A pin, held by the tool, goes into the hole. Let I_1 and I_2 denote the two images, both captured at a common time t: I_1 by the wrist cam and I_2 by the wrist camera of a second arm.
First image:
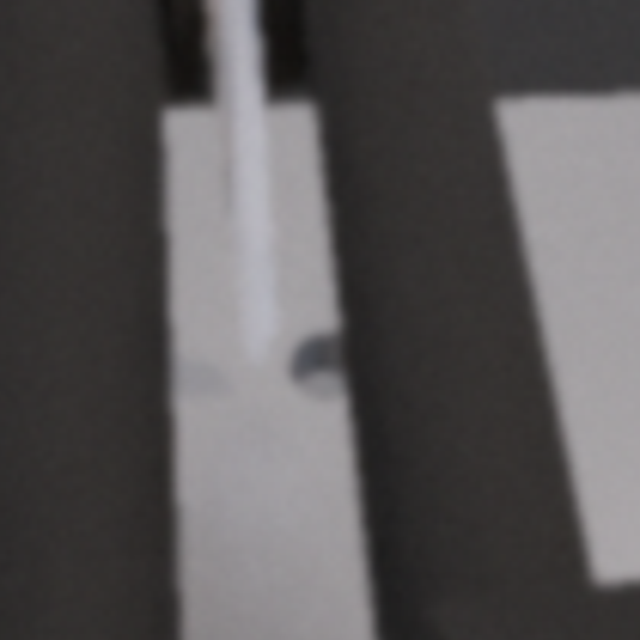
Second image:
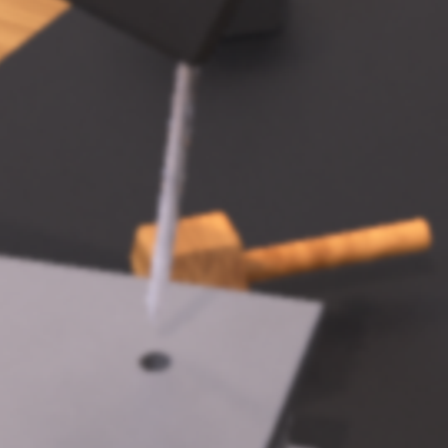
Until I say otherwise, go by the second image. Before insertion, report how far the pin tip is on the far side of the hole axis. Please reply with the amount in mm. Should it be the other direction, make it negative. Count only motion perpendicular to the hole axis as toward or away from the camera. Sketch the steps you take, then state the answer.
The second image: bottom at (153, 323), hole at (155, 362)
The first image: bottom at (257, 363), hole at (326, 366)
Let g be the gap along the axis, d the offset away from the second image's camera, and s the offset to the right in the second image
s ≈ 0.0 mm
In the second image it looks 4.8 mm out along the axis: 0.81 g + 0.59 d = 4.8
In the first image it looks -3.8 mm across the axis (right is positive): -0.92 d - 0.39 s = -3.8
Solving: g = 2.9 mm, d = 4.1 mm
=> 4.1
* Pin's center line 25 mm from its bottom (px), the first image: (235, 61)
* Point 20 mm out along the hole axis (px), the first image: (338, 174)
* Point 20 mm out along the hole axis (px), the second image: (150, 225)
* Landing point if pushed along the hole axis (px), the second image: (154, 342)
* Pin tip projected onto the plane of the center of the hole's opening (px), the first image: (257, 389)
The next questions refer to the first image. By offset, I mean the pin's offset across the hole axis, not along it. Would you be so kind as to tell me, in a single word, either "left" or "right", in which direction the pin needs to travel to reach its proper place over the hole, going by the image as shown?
right
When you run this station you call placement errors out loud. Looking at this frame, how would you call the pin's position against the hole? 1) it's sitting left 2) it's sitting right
1
